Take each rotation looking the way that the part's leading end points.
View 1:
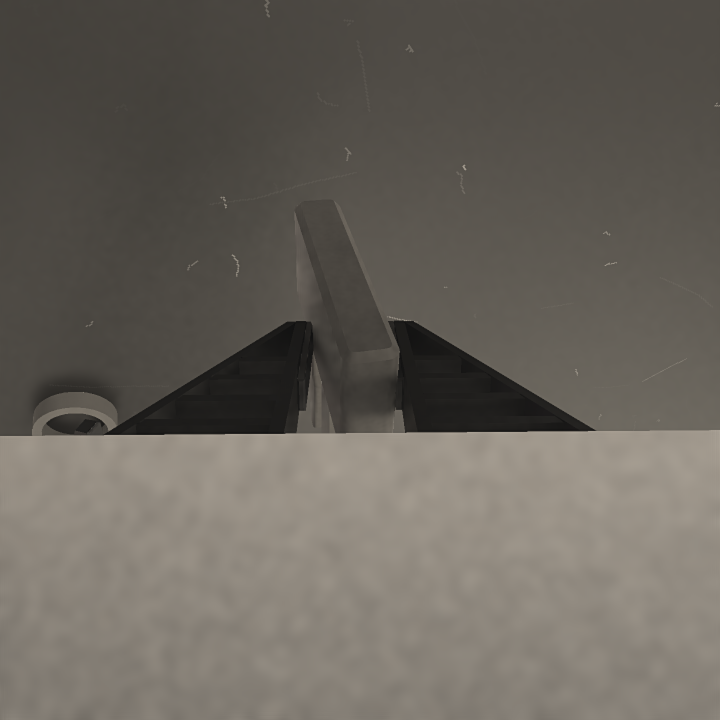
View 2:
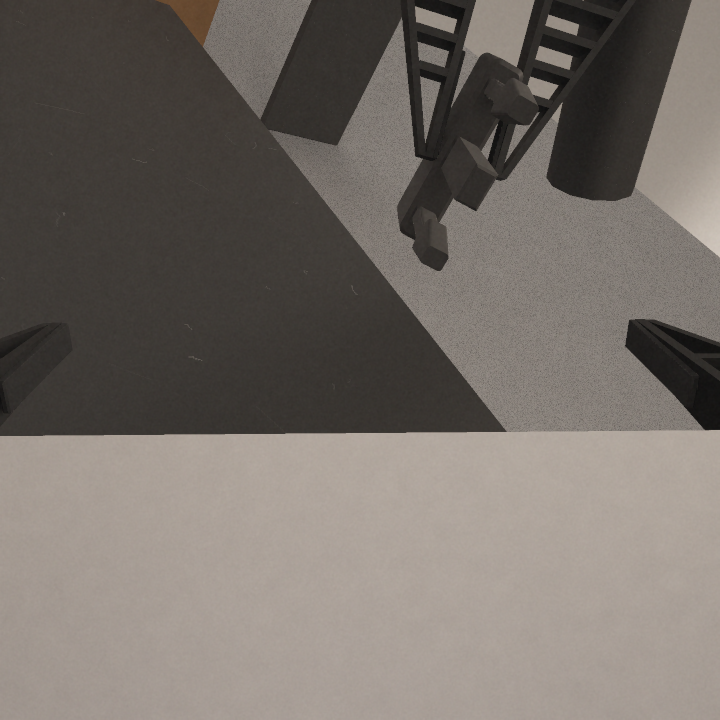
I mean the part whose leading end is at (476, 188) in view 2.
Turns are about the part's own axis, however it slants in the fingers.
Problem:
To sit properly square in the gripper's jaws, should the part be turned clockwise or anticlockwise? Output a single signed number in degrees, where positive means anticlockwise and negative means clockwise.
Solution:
-12
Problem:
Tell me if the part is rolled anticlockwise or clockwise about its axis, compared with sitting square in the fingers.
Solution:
anticlockwise
